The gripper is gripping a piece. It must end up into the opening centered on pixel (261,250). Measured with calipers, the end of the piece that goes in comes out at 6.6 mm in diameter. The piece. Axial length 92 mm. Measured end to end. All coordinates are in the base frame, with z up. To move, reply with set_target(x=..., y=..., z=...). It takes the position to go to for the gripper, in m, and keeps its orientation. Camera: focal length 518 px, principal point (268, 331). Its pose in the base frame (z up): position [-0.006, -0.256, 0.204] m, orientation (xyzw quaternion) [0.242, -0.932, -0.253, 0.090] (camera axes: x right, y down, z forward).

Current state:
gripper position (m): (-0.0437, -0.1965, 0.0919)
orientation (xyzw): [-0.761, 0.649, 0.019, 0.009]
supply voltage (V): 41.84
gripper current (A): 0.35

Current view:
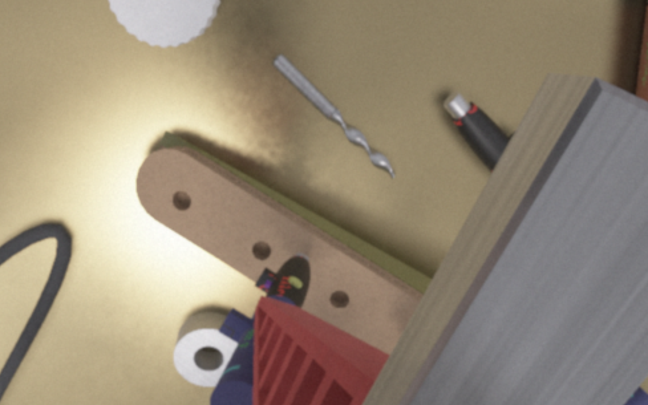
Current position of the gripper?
(-0.0437, -0.1965, 0.0919)

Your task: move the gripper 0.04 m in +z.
set_target(x=-0.0437, y=-0.1965, z=0.1319)

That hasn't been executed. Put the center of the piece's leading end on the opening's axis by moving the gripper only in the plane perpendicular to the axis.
set_target(x=-0.0301, y=-0.1911, z=0.0884)
